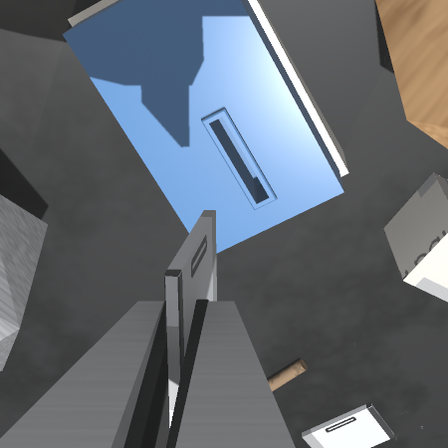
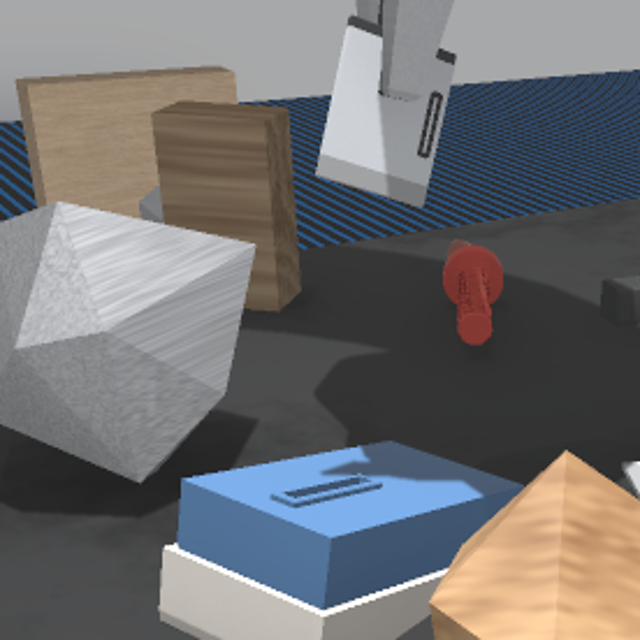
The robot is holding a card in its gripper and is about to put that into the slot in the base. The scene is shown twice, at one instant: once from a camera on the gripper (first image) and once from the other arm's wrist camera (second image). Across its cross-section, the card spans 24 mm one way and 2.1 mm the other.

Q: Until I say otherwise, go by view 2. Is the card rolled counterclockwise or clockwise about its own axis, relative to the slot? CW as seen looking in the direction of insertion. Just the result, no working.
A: clockwise
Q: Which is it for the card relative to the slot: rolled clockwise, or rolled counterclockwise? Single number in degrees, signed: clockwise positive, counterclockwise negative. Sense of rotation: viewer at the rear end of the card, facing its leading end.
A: +28
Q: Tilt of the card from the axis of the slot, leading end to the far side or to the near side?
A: near side
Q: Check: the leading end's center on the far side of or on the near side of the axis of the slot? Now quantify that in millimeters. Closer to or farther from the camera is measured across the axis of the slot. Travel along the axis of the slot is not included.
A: far side, 3.3 mm
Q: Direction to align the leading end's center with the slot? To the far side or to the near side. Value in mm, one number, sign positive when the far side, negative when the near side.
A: -3.3
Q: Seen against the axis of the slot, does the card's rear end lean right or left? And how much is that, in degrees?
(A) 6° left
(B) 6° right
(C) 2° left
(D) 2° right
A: B
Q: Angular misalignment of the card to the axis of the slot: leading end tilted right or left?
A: left
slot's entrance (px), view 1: [239, 161]
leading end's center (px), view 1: [211, 273]
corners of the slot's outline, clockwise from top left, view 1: [208, 123], [222, 116], [269, 197], [256, 204]
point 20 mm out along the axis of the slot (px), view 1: [236, 191]
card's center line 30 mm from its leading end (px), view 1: [176, 349]
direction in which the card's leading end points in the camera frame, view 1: [0.07, -0.22, 0.97]
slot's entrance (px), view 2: [328, 486]
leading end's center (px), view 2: [370, 192]
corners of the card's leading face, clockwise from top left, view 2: [315, 175], [318, 176], [422, 207], [418, 207]
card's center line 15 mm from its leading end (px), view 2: [386, 119]
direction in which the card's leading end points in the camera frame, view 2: [-0.24, 0.96, 0.17]
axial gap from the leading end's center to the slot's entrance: 64.1 mm
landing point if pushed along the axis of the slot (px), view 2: [337, 483]
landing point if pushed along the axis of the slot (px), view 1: [230, 150]
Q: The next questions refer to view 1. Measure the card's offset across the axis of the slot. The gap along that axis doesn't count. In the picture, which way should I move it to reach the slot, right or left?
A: right
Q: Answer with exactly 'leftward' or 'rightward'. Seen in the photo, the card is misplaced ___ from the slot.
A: leftward
